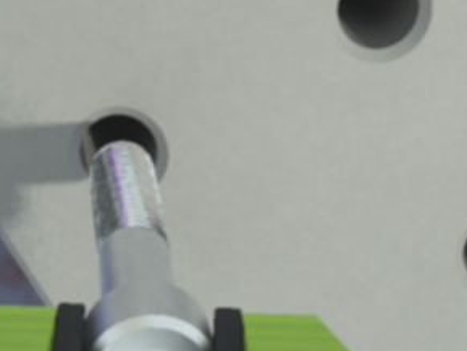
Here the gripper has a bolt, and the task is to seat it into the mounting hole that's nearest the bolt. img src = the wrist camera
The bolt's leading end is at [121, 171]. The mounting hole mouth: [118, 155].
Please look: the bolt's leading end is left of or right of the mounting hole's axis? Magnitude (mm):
0.4 mm right
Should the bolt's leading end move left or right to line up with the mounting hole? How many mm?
0.4 mm left
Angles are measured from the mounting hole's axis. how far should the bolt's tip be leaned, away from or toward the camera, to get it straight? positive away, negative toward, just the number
+2°
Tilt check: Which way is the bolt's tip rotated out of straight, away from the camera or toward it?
The tip is rotated 2° toward the camera.
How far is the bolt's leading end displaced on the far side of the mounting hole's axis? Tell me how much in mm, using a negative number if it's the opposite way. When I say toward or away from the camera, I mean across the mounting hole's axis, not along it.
-0.3
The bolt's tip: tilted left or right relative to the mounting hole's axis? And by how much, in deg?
5° left
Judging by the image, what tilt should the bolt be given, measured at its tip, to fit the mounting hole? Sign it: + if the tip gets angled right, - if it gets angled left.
5°
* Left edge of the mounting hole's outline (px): [78, 151]
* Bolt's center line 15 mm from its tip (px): [133, 253]
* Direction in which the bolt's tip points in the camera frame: [-0.08, -0.48, 0.87]
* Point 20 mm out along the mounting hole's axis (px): [108, 251]
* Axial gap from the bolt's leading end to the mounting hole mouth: 4.4 mm
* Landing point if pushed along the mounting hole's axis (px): [123, 152]
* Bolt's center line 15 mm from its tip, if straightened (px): [114, 244]
